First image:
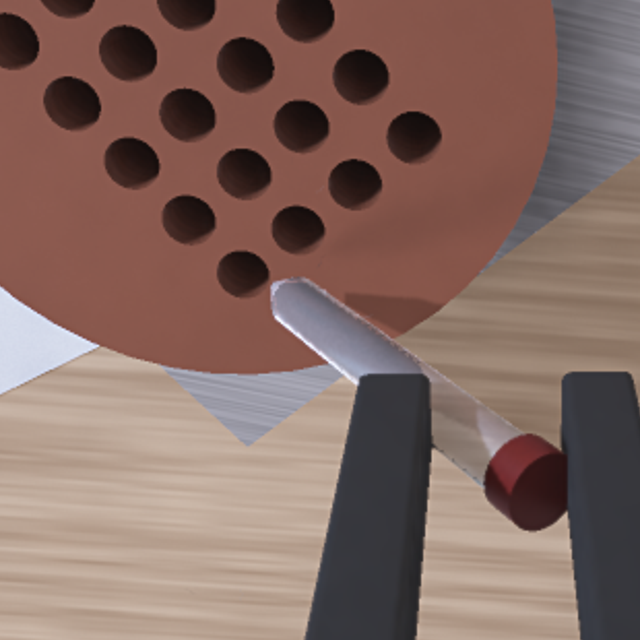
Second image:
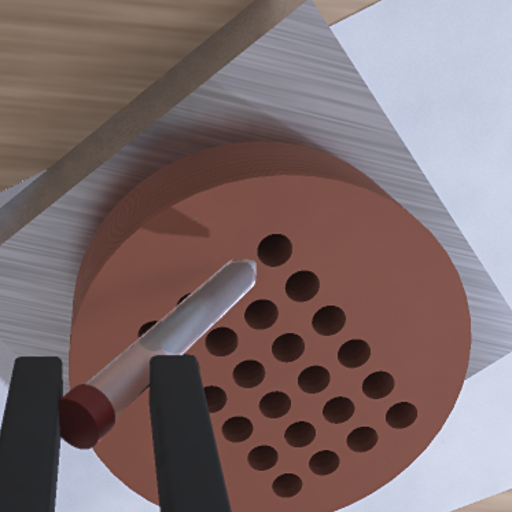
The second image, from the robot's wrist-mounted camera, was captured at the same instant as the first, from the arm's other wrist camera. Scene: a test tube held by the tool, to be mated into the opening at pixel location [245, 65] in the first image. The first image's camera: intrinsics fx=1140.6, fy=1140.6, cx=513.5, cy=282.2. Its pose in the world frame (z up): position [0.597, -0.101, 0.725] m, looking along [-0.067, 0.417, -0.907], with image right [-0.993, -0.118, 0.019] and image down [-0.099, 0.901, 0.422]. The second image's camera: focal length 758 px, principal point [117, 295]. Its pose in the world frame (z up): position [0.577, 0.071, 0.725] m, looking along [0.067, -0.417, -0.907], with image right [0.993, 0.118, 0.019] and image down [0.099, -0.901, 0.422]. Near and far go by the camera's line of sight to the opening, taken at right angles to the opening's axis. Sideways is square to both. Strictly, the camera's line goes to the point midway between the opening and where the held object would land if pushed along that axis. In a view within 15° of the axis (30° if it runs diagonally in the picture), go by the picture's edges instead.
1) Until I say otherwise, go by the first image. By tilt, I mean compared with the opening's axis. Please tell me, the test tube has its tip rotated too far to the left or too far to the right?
Too far to the left.
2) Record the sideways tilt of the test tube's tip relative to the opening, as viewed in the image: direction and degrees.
Left, 26.8°
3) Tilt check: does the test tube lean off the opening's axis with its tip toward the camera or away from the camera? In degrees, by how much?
Away, 20.9°
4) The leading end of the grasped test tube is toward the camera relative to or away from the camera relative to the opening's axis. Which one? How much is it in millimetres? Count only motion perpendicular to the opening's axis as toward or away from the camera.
Away, 33 mm
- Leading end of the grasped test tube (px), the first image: [276, 287]
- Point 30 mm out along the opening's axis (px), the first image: [208, 113]
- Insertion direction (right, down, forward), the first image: [-0.02, -0.42, 0.91]
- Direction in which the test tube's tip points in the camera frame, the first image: [-0.57, -0.31, 0.76]
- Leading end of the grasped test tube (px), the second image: [252, 263]
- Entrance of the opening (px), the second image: [248, 374]
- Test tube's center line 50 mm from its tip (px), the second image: [165, 342]
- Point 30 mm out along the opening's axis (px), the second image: [267, 429]
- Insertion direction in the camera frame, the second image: [-0.02, -0.42, 0.91]
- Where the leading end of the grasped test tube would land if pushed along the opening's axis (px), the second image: [247, 253]
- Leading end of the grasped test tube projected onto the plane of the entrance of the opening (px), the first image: [283, 270]
